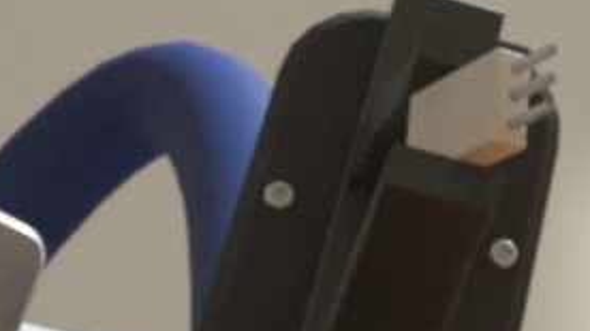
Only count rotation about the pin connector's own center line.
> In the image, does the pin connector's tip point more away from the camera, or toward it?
Toward

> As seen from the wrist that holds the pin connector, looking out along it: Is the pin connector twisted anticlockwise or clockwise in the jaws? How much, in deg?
10 degrees clockwise

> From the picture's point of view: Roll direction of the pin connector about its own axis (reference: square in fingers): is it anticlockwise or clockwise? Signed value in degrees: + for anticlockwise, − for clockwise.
10

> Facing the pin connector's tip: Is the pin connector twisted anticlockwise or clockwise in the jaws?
Anticlockwise
